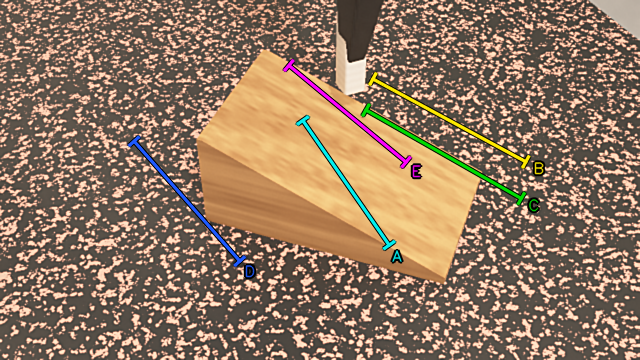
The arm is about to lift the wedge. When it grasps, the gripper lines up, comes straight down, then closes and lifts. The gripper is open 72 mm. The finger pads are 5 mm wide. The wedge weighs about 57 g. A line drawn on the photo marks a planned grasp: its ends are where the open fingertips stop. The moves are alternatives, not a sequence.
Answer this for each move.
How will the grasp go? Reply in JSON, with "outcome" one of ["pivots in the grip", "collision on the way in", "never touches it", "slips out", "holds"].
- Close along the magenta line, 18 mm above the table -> {"outcome": "slips out"}
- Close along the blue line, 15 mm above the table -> {"outcome": "never touches it"}
